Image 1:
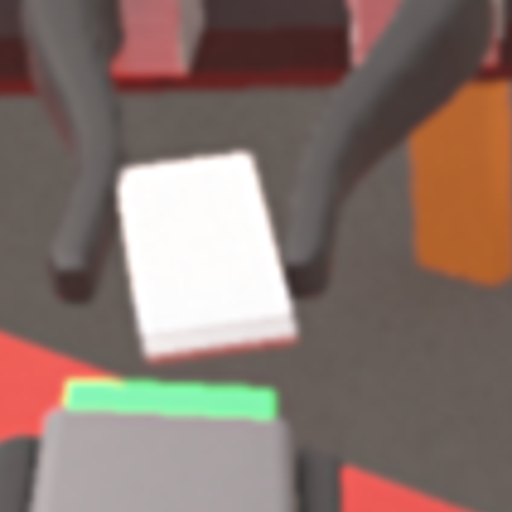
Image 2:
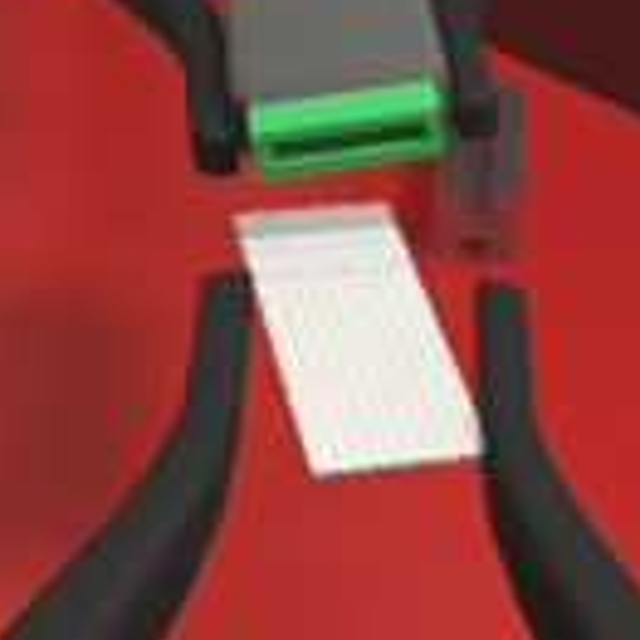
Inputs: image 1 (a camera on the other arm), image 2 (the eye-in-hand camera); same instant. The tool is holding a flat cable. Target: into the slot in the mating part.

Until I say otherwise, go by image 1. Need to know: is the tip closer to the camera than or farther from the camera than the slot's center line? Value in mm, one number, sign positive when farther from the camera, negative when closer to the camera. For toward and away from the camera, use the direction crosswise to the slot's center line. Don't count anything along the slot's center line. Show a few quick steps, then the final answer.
Image 1: tip at [221, 348], slot at [170, 409]
Image 2: tip at [310, 212], slot at [348, 144]
Let g be the gap along the axis, d the offset away from image 1's camera, and s the offset to the right in image 1
s ≈ 4.1 mm
In image 1 it looks 5.5 mm out along the axis: 0.55 g - 0.84 d + 0.02 s = 5.5
In image 2 it looks 5.2 mm out along the axis: 0.51 g + 0.86 d - 0.02 s = 5.2
Solving: g = 10.1 mm, d = 0.2 mm
So: 0.2

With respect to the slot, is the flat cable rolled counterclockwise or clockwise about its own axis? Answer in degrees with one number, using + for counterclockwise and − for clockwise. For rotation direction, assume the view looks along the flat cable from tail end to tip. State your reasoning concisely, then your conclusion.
Across its tip, its midline runs from [147, 359] to [295, 338]
Matched to the slot, that would run from [146, 349] to [295, 348]
So it's rolled about 9° clockwise
So: -9

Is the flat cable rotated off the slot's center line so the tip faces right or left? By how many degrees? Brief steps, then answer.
Tip at [221, 348]
30 mm back along its center line: [188, 189]
If it were straight, that would be at [224, 188]
The difference has a component of 36.2 px left
At about 10.23 px/mm, that's 36.2 / 10.23 = 3.5 mm
Its tail end leans asin(3.5 / 30) = 7° that way, so its tip points right
So: Right, 7 degrees

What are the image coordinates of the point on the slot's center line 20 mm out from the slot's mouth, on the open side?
[176, 288]

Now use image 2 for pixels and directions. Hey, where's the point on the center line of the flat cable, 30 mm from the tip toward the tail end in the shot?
[387, 422]

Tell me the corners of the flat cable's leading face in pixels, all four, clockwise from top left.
[233, 214], [385, 202], [385, 211], [233, 223]

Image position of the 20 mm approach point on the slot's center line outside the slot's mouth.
[369, 269]

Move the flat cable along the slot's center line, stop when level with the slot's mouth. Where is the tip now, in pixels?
[302, 151]

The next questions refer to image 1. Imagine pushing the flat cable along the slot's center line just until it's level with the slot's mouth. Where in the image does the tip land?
[220, 413]

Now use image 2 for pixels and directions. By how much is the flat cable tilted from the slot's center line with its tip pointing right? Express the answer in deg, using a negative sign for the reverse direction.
-7
